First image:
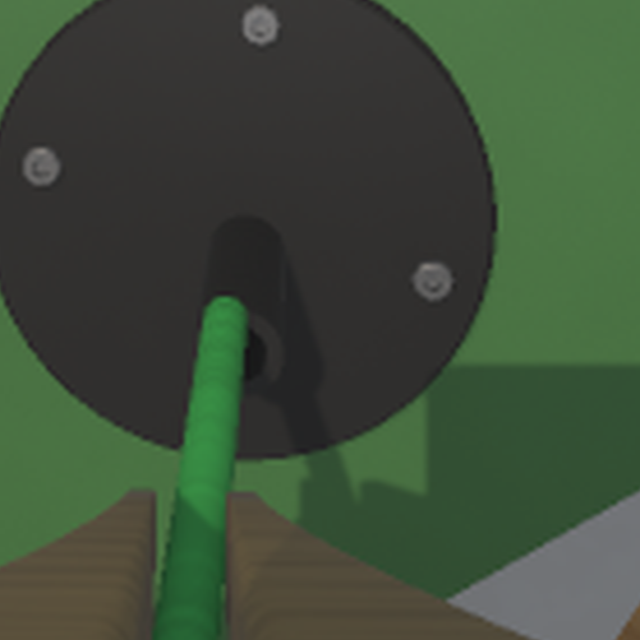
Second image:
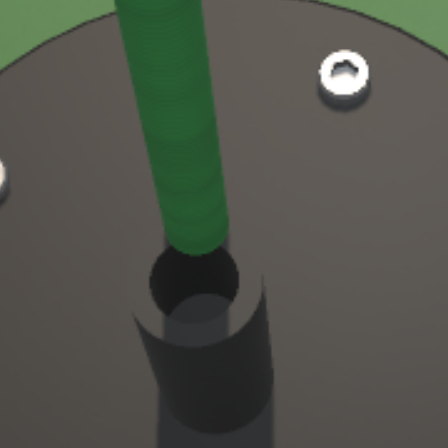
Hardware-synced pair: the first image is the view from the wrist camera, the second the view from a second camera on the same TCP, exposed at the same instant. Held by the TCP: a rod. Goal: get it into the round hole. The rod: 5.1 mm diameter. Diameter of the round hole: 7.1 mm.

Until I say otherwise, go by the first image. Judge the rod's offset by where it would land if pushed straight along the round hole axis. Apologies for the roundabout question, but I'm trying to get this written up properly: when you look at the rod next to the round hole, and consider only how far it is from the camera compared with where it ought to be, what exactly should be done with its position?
Move it farther from the camera

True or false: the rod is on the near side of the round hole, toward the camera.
True

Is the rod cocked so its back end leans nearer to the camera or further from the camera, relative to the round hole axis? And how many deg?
Nearer, 2 degrees

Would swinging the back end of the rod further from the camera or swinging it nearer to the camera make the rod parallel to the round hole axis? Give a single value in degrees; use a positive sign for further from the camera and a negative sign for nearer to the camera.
2
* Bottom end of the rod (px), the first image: (225, 318)
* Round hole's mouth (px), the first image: (237, 354)
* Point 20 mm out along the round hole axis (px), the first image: (228, 456)
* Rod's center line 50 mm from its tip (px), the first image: (187, 619)
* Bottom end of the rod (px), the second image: (196, 224)
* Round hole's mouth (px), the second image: (194, 281)
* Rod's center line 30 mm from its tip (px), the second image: (163, 29)
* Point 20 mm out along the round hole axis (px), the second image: (171, 178)
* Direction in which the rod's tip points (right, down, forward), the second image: [0.10, 0.26, 0.96]
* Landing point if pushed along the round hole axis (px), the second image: (196, 225)
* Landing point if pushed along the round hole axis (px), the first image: (225, 317)
